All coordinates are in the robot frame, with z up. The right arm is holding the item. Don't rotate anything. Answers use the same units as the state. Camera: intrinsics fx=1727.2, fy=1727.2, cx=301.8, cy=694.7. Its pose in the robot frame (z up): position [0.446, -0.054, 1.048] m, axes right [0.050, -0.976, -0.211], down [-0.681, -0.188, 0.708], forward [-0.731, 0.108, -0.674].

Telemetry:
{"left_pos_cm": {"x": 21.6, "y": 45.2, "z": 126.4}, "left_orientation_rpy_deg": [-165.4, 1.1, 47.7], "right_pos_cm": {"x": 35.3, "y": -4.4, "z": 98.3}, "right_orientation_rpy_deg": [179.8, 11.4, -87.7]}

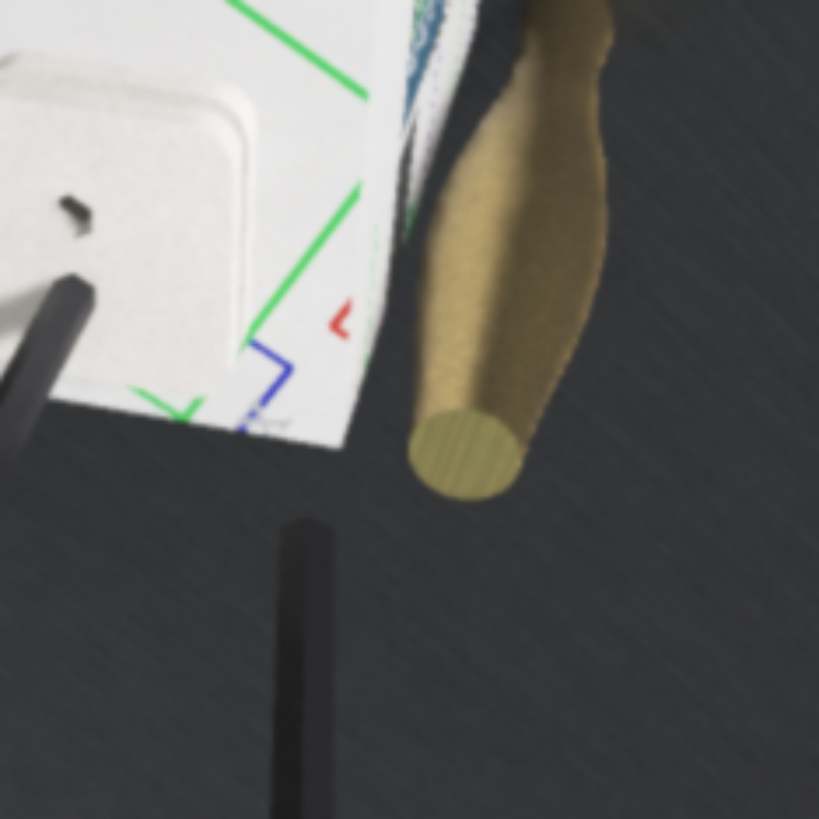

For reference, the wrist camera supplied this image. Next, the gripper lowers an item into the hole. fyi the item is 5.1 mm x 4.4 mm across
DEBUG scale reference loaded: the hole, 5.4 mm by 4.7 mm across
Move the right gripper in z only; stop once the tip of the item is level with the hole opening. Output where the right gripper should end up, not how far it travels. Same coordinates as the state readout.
{"x": 35.3, "y": -4.4, "z": 94.0}
